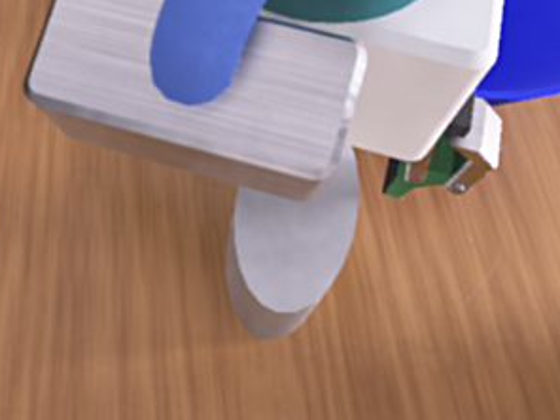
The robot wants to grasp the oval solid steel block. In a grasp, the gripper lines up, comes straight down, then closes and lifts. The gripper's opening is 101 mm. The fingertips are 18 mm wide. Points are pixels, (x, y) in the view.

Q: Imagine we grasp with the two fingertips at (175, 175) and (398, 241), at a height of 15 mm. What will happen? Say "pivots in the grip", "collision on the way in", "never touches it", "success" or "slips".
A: success
